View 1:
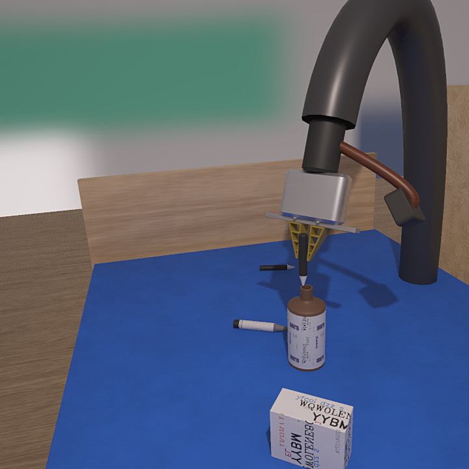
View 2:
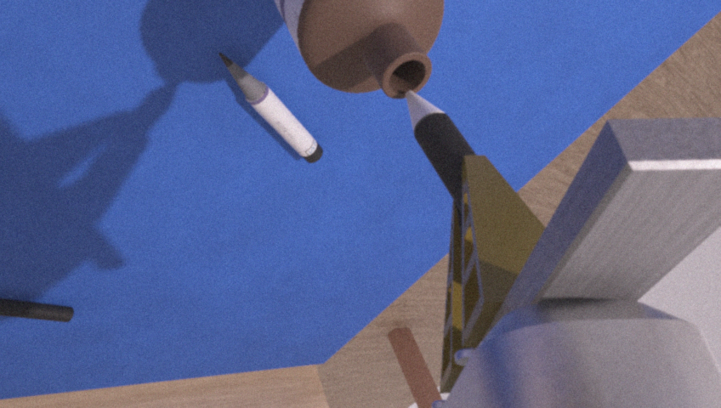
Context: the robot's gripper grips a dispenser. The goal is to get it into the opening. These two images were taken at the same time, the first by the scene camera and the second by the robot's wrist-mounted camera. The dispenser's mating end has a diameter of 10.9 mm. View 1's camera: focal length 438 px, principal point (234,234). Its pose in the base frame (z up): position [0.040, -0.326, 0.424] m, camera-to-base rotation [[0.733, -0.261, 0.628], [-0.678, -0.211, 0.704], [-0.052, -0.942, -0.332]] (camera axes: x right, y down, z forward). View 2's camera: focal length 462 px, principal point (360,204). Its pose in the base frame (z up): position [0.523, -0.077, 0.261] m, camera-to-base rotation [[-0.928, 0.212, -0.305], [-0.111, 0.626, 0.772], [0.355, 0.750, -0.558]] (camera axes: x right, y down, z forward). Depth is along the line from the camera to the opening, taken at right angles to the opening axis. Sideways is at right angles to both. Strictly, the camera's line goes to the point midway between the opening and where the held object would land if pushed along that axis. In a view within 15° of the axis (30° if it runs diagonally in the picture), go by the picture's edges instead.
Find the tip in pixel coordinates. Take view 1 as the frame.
(303,285)

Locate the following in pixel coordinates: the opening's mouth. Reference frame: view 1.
(306,287)

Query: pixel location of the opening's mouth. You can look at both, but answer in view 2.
(407,77)

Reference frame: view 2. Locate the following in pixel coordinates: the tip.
(408,93)

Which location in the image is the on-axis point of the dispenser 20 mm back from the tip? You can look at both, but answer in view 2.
(437,136)

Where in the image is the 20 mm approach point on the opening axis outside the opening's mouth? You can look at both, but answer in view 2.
(437,120)

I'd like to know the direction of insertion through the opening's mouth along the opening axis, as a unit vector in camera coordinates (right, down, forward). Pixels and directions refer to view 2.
[-0.35, -0.75, 0.56]

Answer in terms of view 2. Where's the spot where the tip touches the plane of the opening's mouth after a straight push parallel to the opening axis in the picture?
(407,90)

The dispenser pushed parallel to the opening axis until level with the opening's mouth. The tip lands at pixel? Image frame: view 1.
(303,286)

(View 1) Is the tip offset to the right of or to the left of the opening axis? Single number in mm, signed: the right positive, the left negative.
-4.5

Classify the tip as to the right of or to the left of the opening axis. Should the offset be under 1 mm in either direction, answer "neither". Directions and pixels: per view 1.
Left

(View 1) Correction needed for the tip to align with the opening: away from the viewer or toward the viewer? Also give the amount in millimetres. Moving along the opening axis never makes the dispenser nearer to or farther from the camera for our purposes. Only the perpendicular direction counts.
2.4 mm toward

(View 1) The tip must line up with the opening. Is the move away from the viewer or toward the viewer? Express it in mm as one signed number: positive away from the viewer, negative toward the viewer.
-2.4
